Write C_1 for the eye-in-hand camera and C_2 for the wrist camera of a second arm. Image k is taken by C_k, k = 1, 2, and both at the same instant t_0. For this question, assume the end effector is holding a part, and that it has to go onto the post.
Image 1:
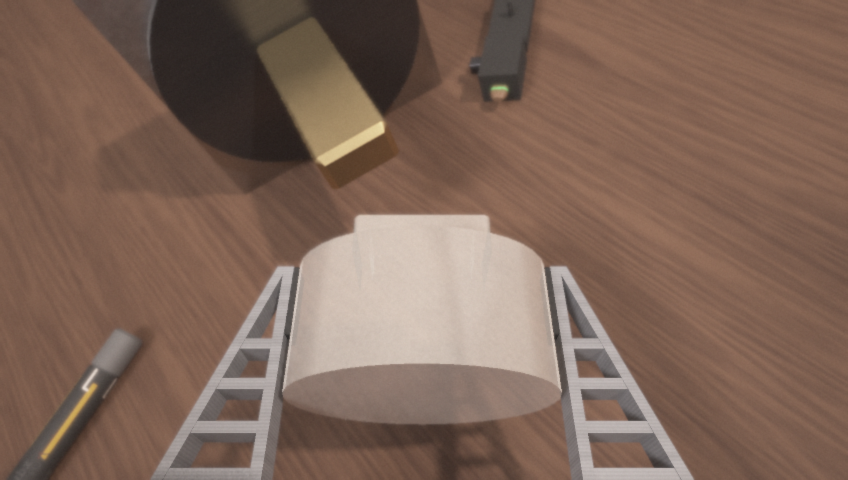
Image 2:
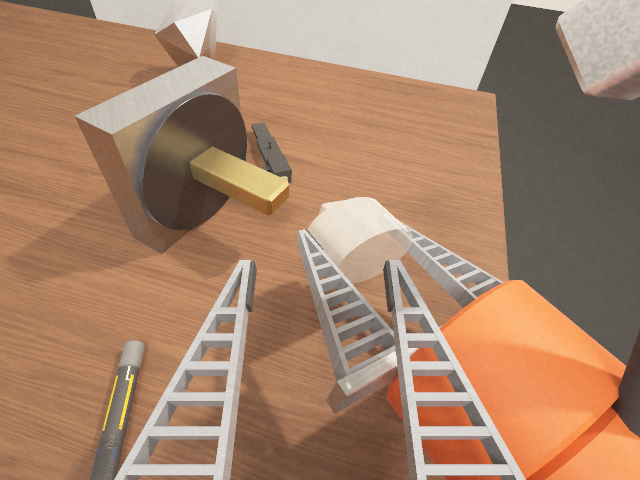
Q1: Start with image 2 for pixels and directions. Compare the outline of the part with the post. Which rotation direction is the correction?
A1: Counterclockwise
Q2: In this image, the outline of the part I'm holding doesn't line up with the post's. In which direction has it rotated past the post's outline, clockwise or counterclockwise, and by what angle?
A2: Clockwise, 15.3°.
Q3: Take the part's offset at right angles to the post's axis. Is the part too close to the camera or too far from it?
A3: Too close
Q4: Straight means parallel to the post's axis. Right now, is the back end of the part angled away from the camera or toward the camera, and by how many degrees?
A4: Toward the camera, 19.3 degrees
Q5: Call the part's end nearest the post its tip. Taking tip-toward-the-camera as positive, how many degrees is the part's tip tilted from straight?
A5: -19.3 degrees
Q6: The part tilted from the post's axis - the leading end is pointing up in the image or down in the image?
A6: Up
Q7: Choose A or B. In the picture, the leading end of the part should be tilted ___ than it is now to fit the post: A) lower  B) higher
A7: A
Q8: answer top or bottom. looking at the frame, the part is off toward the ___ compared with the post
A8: top
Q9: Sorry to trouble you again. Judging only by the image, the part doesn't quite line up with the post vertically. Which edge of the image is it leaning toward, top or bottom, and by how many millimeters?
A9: Top, 5 mm
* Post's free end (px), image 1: (361, 161)
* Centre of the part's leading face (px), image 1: (422, 241)
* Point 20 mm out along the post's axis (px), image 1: (390, 210)
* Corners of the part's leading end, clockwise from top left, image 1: (353, 214), (490, 214), (481, 265), (362, 265)
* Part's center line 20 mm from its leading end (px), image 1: (422, 323)
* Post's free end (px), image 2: (280, 199)
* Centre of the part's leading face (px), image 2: (336, 215)
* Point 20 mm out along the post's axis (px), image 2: (309, 212)
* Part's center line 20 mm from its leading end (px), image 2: (358, 237)
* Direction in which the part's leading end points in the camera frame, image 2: [-0.54, -0.64, 0.55]
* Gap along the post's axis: 37 mm
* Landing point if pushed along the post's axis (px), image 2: (282, 190)
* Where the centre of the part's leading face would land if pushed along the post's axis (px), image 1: (361, 143)
